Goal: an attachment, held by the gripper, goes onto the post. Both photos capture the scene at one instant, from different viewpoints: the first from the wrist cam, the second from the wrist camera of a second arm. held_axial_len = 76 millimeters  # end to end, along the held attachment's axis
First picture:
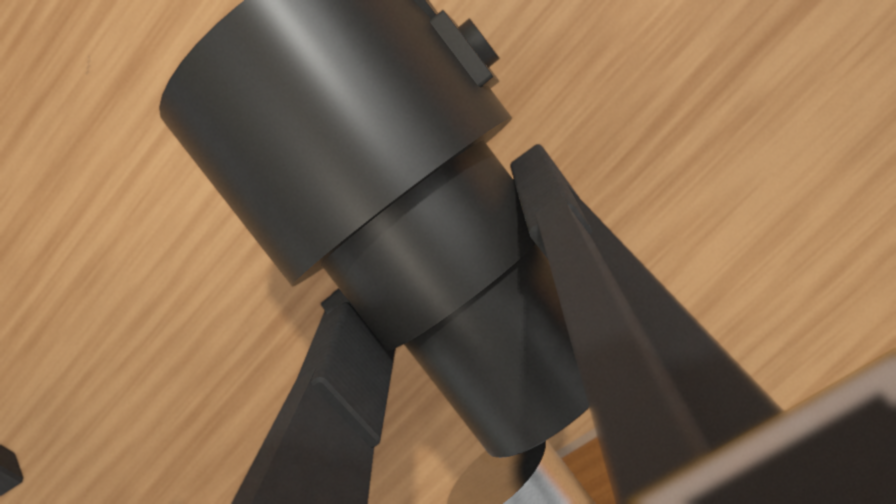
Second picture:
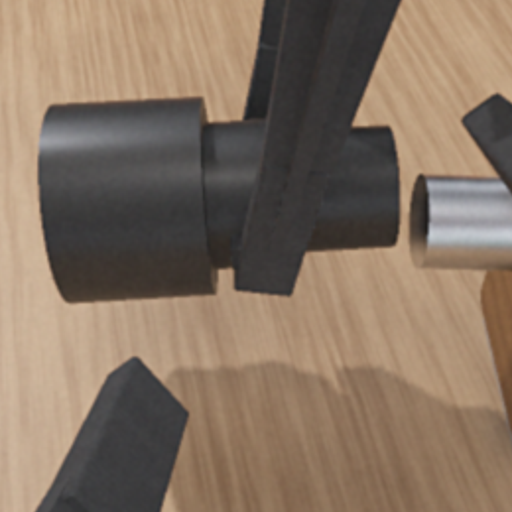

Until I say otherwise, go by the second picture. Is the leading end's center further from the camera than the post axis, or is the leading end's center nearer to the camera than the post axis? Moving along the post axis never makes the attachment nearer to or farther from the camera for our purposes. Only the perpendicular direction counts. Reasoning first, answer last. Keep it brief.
The second picture: leading end at (391, 186), post at (418, 221)
The first picture: leading end at (554, 401), post at (495, 473)
Let g be the gap along the axis, d the offset away from the second picture's camera, and s the offset downward in the second picture
s ≈ -7.7 mm
In the second picture it looks 6.7 mm out along the axis: 0.98 g + 0.22 d = 6.7
In the first picture it looks 15.6 mm across the axis (right is positive): 0.93 d - 0.38 s = 15.6
Solving: g = 3.8 mm, d = 13.6 mm
So: further

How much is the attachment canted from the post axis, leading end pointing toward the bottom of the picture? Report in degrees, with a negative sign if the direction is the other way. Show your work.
Leading end at (391, 186)
50 mm back along its center line: (178, 198)
If it were straight, that would be at (176, 179)
The difference has a component of 19.3 px toward the bottom of the picture
At about 4.35 px/mm, that's 19.3 / 4.35 = 4.4 mm
Its tail end leans asin(4.4 / 50) = 5° that way, so its leading end points toward the top of the picture
So: -5

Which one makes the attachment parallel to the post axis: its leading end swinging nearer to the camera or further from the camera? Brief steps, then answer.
If it were straight, the attachment would be seen about 79° from end-on
It's seen about 82° from end-on
Its tail end leans 82 - 79 = 3° further from the camera, so its leading end points nearer to the camera
So: further
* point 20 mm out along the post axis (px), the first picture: (424, 385)
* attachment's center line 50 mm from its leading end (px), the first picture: (376, 168)
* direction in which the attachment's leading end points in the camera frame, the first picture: [0.61, 0.79, 0.04]
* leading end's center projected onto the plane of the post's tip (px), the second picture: (407, 187)
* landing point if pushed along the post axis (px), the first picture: (567, 417)
